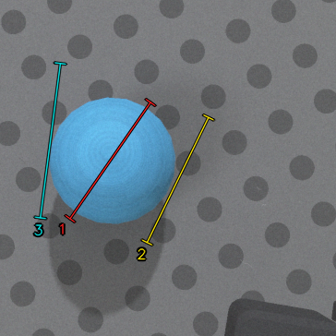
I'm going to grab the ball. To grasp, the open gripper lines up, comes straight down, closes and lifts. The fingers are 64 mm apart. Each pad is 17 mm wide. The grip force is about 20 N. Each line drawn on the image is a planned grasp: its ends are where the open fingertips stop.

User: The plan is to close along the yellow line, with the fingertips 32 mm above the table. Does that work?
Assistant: No.
